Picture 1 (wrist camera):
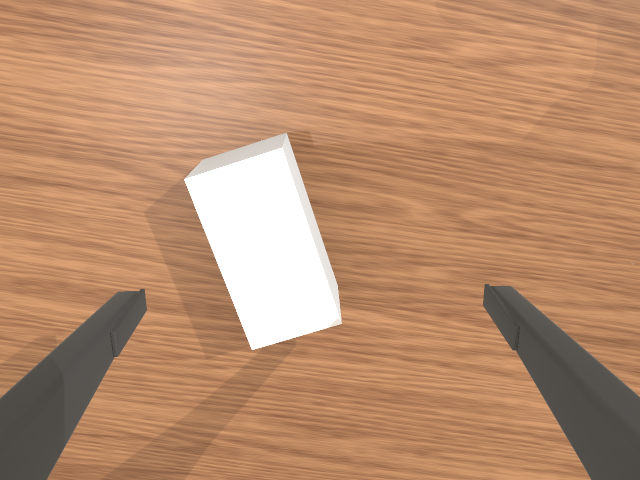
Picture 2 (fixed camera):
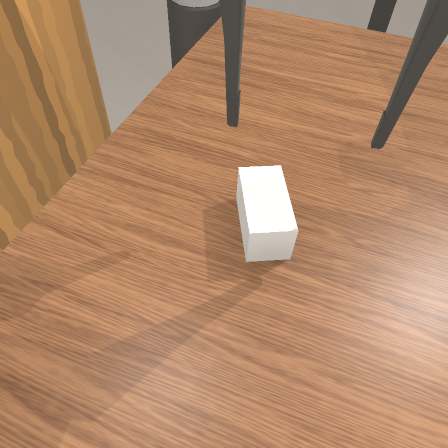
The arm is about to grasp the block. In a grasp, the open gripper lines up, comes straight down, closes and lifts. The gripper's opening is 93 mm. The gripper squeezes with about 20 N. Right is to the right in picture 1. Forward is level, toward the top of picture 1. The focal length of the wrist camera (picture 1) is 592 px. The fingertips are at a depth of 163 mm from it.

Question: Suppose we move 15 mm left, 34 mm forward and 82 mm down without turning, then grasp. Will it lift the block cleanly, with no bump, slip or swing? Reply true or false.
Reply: false

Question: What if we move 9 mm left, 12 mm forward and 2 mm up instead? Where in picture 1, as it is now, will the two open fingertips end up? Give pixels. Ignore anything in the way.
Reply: [107, 260] and [456, 255]

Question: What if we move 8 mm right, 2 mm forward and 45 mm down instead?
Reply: [201, 240] and [470, 236]

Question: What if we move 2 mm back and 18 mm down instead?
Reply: [162, 283] and [466, 279]
